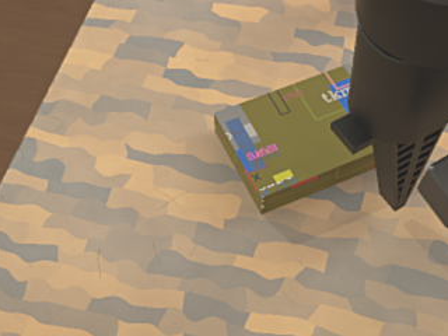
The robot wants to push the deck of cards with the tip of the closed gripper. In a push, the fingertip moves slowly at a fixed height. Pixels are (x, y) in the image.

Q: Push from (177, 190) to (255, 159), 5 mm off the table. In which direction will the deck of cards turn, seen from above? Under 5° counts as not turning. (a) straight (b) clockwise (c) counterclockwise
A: a
